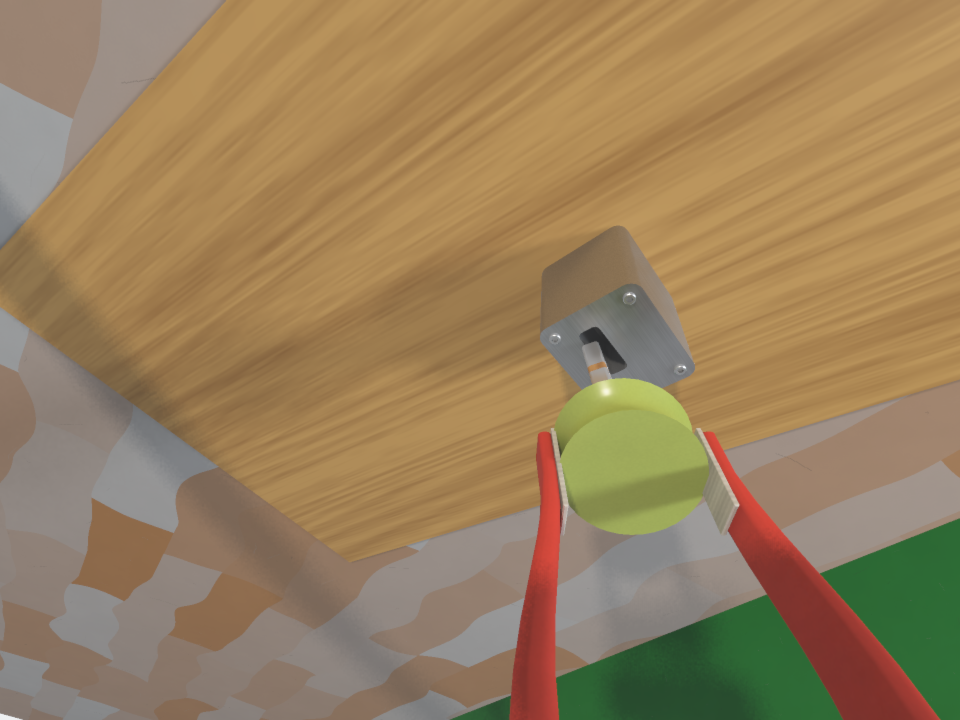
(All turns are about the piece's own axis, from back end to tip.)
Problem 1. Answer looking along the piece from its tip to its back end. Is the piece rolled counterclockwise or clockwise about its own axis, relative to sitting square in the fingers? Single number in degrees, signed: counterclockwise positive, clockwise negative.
-24

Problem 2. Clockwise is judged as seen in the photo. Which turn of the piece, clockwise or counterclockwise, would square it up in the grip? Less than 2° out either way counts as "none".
clockwise
